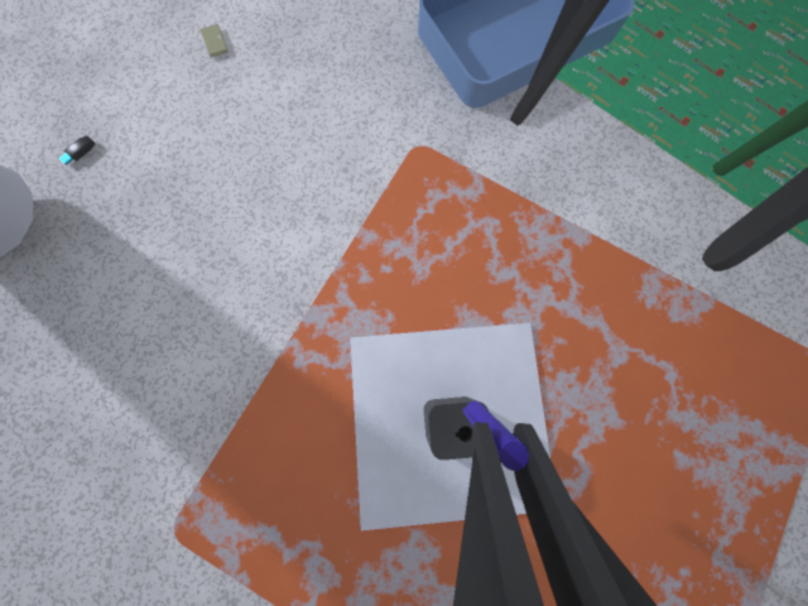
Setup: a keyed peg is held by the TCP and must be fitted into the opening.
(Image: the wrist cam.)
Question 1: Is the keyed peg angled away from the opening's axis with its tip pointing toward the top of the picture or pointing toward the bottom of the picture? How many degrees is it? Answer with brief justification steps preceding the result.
Tip at (475, 409)
50 mm back along its center line: (495, 433)
If it were straight, that would be at (501, 423)
The difference has a component of 10.8 px toward the bottom of the picture
At about 2.78 px/mm, that's 10.8 / 2.78 = 3.9 mm
Its back end leans asin(3.9 / 50) = 4° that way, so its tip points toward the top of the picture
Final answer: up, 4°
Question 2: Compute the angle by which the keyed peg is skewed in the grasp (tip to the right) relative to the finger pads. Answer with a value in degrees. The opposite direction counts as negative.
0
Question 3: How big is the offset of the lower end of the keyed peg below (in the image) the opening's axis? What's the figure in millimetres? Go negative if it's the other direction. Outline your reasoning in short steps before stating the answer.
Tip at (475, 409), opening at (465, 434)
Gap along the axis ≈ 39.6 mm
Pushed straight in, it lands at (462, 403)
Its miss has a component of 30.6 px toward the top of the picture
Scale that way ≈ 1.72 px/mm
Offset = 30.6 / 1.72 = 17.8 mm
Final answer: -17.8
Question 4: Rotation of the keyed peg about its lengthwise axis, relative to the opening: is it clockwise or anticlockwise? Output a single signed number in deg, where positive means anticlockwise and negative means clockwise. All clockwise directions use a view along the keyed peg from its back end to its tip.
-6
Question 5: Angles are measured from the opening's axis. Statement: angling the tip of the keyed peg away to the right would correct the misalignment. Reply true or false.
false
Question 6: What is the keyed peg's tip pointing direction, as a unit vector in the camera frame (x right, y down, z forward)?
[0.02, 0.12, 0.99]
